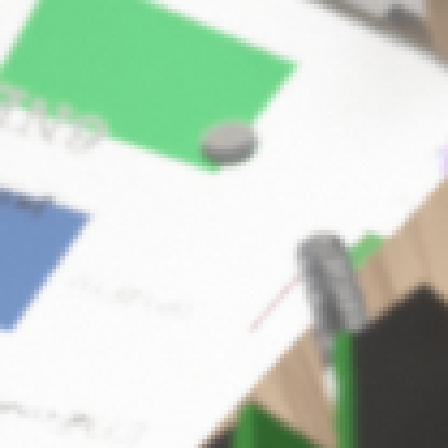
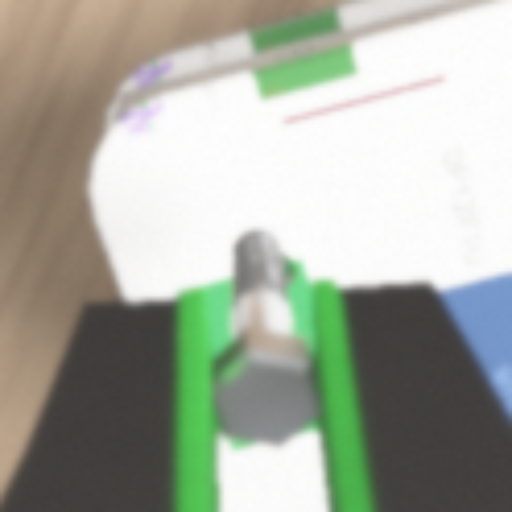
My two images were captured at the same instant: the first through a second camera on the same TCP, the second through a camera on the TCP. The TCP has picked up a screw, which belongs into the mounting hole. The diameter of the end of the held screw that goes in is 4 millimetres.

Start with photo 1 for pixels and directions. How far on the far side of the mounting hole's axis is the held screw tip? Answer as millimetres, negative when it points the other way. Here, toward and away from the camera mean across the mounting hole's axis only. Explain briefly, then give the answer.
Photo 1: tip at (319, 247), mounting hole at (230, 145)
Photo 2: tip at (256, 249), mounting hole at (270, 272)
Let g be the gap along the axis, d the offset away from photo 1's camera, and s the offset to the right in photo 1
s ≈ 4.1 mm
In photo 1 it looks 8.2 mm out along the axis: 0.68 g + 0.73 d - 0.03 s = 8.2
In photo 2 it looks -1.8 mm out along the axis: 0.43 g - 0.73 d - 0.53 s = -1.8
Solving: g = 7.8 mm, d = 4.1 mm
Answer: 4.1
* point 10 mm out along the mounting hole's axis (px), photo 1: (255, 247)
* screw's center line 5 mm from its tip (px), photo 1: (334, 301)
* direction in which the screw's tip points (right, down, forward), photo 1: [-0.24, -0.77, 0.60]
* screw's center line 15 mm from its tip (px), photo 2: (262, 345)
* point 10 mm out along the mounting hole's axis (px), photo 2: (275, 327)
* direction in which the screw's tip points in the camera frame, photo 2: [-0.04, -0.42, 0.91]
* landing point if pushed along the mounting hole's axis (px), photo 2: (254, 210)
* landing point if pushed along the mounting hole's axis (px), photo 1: (296, 171)
